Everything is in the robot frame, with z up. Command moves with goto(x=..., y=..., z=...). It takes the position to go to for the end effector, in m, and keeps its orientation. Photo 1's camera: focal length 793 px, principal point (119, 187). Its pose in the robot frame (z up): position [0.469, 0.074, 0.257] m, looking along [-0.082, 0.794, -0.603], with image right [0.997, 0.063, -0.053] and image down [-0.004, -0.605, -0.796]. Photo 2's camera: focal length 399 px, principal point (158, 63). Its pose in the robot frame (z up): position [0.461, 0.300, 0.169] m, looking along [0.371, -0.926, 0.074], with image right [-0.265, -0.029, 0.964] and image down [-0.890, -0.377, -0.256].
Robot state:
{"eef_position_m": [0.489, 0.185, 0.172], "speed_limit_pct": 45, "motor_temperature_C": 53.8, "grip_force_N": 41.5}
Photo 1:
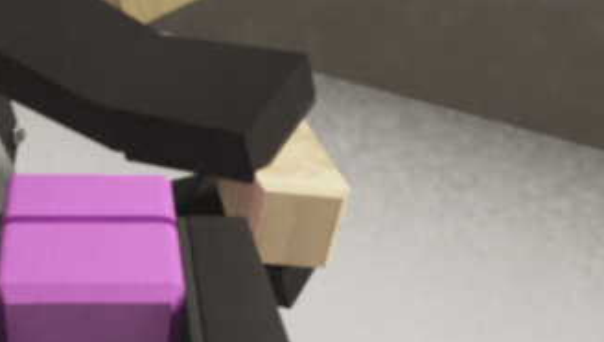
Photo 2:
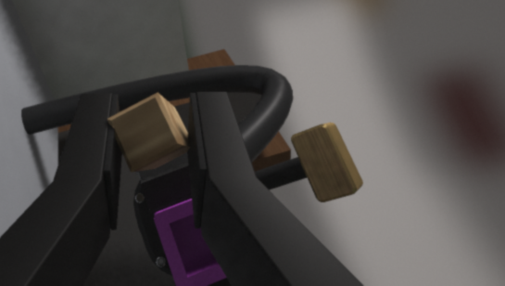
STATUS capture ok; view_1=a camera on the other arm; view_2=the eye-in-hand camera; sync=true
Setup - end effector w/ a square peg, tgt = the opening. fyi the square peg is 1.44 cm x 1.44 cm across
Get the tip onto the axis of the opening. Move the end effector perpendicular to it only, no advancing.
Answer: goto(x=0.457, y=0.182, z=0.175)
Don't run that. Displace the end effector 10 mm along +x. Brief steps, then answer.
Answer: Now at [0.489, 0.185, 0.172]
Move by [0.010, 0.000, 0.000]
x: 0.489 + 0.010 = 0.499
y: 0.185 + 0.000 = 0.185
z: 0.172 + 0.000 = 0.172
Final answer: goto(x=0.499, y=0.185, z=0.172)
